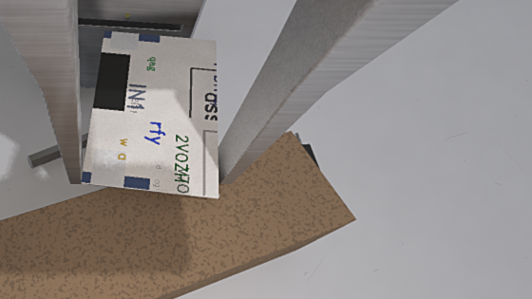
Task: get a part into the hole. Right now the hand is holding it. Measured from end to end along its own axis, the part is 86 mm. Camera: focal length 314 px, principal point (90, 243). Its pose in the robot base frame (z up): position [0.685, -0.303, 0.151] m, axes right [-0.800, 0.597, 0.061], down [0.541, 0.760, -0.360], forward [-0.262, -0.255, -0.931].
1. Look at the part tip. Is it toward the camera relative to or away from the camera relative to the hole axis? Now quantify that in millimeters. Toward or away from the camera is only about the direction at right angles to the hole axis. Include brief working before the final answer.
Leading end at (159, 36), hole at (125, 24)
Gap along the axis ≈ 8.0 mm
Pushed straight in, it lands at (158, 25)
Its miss has a component of 8.2 px away from the camera
Scale that way ≈ 1.99 px/mm
Offset = 8.2 / 1.99 = 4.1 mm
Answer: away, 4.1 mm

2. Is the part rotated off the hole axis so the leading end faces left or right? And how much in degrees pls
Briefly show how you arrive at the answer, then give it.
Leading end at (159, 36)
50 mm back along its center line: (154, 118)
If it were straight, that would be at (169, 117)
The difference has a component of 15.2 px left
At about 2.41 px/mm, that's 15.2 / 2.41 = 6.3 mm
Its rear end leans asin(6.3 / 50) = 7° that way, so its leading end points right
Answer: right, 7°

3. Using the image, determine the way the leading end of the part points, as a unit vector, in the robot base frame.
[-0.69, -0.72, 0.03]

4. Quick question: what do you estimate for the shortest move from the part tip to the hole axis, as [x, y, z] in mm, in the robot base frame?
[13.0, -9.7, -0.7]

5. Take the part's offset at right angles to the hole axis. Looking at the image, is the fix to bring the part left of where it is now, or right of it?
The fix is to bring it left.

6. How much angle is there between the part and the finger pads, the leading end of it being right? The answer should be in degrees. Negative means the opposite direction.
7

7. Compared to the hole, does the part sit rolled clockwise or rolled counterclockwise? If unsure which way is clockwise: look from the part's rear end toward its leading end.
counterclockwise

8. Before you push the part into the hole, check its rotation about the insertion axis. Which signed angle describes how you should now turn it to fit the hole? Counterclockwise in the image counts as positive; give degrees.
-3°

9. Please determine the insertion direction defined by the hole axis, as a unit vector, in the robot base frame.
[-0.60, -0.80, 0.00]

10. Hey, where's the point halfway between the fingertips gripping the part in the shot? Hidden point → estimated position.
(148, 170)

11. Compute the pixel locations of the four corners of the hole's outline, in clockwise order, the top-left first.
(68, 17), (182, 24), (180, 31), (68, 24)

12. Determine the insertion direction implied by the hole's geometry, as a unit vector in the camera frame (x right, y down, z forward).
[0.00, -0.93, 0.36]

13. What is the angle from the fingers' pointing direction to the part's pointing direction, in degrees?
91°

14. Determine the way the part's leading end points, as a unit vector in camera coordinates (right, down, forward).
[0.12, -0.93, 0.34]
